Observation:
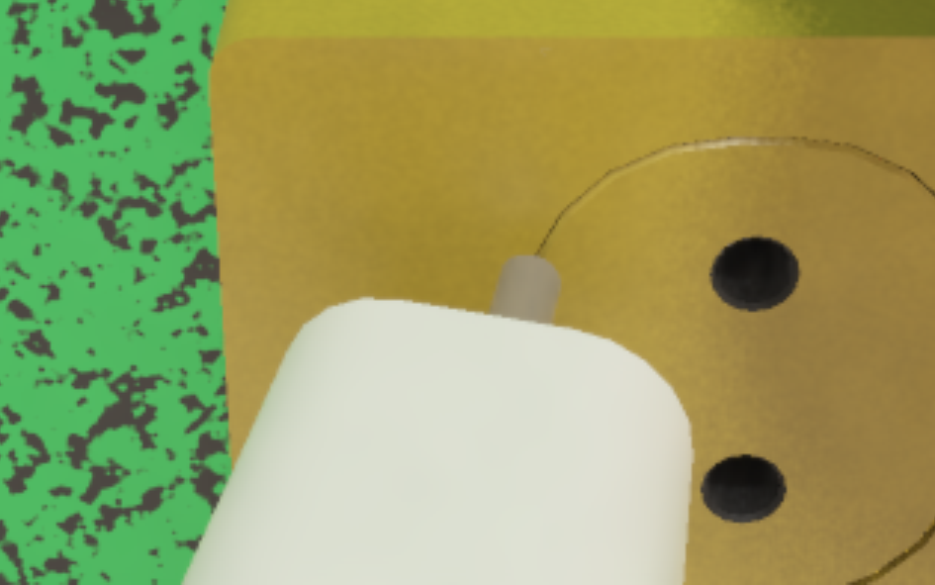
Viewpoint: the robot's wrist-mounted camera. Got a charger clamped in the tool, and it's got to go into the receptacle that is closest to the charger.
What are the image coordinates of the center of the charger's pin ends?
[527, 386]
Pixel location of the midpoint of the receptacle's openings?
[749, 384]
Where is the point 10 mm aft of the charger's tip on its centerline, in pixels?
[501, 488]
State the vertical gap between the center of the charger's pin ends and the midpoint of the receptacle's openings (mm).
2.0
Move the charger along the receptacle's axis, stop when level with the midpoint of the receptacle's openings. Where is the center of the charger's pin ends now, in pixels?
[526, 367]
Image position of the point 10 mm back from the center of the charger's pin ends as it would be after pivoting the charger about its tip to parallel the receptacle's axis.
[533, 489]
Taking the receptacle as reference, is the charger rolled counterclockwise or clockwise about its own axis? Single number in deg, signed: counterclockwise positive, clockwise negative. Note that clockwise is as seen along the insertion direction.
-1.5
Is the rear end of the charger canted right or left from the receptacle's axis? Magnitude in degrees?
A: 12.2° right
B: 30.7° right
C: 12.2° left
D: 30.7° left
C
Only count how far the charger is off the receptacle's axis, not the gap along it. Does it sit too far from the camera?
No.
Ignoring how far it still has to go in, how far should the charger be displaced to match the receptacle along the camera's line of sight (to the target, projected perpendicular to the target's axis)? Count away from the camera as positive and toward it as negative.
+3.6 mm
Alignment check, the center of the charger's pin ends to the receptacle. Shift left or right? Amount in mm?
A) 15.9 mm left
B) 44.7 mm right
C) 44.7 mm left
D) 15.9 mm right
D
